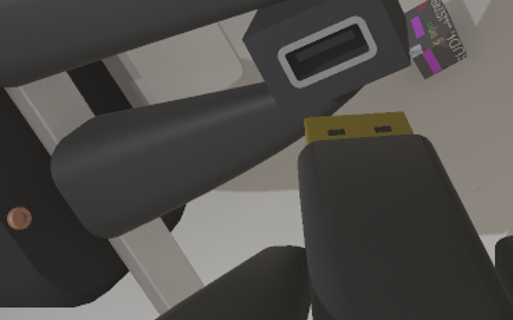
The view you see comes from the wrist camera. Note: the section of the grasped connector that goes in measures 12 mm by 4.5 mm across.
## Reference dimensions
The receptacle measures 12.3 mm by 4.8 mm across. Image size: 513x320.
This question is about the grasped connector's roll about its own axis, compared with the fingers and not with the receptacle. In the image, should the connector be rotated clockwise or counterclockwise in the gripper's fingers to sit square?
counterclockwise

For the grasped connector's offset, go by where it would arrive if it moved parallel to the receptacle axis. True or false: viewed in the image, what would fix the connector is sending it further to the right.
False

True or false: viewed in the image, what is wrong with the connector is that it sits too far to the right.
True

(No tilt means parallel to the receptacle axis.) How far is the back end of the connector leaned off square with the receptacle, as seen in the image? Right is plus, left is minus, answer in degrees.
7°

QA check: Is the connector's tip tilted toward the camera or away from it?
The tip is tilted 2° away from the camera.

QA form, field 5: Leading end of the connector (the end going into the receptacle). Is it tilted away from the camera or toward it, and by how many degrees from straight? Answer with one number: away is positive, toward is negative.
2°

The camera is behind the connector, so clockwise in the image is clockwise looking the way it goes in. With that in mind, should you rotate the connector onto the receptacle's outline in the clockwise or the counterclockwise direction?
Rotate it in the counterclockwise direction.

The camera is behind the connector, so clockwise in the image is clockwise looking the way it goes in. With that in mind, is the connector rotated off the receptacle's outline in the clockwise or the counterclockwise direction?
It's rotated off in the clockwise direction.
